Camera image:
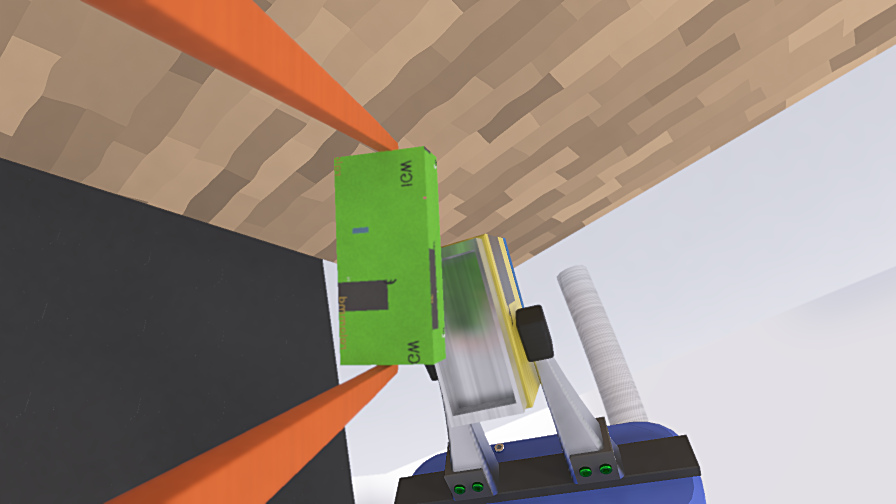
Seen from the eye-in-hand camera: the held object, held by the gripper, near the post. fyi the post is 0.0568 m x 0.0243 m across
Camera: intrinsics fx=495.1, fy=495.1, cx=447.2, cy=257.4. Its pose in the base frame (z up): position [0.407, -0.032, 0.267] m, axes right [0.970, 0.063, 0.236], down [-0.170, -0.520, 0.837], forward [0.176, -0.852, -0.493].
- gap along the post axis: 11.9 mm
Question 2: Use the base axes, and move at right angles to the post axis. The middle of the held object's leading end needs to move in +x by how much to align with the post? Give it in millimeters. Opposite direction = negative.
12.0
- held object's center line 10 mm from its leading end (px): (385, 257)
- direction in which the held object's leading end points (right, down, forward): [0.26, 0.06, 0.96]
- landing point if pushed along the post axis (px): (410, 259)
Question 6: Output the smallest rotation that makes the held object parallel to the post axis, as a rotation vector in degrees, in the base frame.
[3, 1, 1]
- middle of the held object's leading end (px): (397, 259)
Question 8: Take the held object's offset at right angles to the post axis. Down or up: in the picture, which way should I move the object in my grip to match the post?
down
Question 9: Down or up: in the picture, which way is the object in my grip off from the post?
up
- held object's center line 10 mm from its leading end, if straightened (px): (385, 259)
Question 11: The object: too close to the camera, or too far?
Too far
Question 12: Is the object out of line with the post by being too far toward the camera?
No
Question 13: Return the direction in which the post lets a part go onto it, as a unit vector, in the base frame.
[0.42, -0.81, -0.42]
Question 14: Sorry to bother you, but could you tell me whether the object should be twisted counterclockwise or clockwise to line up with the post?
Counterclockwise
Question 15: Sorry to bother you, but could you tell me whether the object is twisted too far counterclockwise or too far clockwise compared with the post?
Clockwise
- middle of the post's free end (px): (463, 333)
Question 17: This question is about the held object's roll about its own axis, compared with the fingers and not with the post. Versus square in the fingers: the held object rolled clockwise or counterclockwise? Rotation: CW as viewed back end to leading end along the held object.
counterclockwise
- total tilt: 4°
